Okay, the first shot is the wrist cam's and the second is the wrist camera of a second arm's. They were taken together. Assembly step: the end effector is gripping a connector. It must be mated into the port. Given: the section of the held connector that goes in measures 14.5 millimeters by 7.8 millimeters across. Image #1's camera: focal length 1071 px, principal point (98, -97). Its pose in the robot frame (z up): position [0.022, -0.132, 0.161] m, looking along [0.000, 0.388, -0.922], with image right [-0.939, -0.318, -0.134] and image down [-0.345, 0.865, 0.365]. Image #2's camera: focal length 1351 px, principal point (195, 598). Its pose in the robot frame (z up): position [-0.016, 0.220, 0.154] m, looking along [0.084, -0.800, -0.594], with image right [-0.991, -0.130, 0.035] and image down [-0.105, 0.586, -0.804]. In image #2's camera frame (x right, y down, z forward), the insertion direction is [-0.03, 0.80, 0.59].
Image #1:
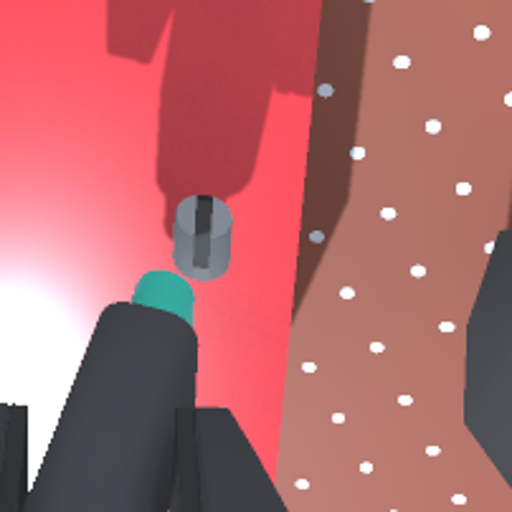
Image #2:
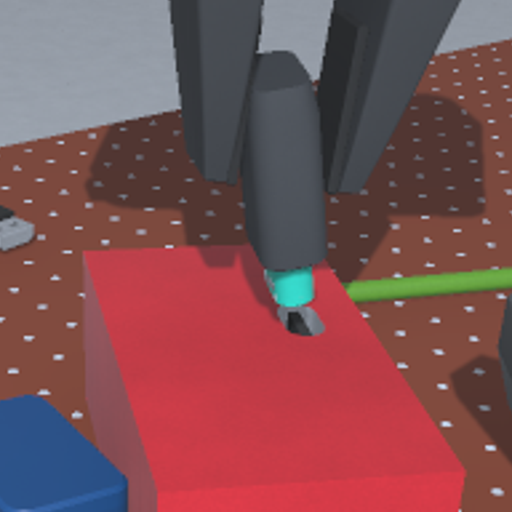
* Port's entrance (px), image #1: (202, 238)
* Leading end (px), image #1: (166, 310)
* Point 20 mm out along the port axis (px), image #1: (195, 344)
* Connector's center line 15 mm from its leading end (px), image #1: (136, 399)
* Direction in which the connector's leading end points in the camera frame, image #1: [0.30, -0.41, 0.86]
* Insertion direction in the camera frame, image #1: [0.13, -0.36, 0.92]
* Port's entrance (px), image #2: (300, 319)
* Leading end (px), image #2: (289, 288)
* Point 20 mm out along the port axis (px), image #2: (308, 225)
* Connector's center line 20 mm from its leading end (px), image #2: (282, 193)
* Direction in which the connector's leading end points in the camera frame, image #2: [0.12, 0.74, 0.66]
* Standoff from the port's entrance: 9 mm
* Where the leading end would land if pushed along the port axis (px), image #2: (286, 331)
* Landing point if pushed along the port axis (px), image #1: (171, 264)

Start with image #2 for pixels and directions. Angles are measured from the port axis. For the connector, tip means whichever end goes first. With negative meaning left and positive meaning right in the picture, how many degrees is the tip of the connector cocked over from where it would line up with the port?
8.1°

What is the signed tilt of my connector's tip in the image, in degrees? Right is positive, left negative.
8.1°

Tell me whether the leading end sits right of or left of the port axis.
Left

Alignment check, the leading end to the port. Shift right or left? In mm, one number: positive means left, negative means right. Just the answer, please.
-3

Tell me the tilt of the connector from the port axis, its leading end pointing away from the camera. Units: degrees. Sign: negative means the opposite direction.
+6.4

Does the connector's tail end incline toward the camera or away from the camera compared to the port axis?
Toward

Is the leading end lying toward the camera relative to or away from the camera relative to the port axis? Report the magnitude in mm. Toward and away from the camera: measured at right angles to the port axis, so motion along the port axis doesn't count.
Toward, 6 mm

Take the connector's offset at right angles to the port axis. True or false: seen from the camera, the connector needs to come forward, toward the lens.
False
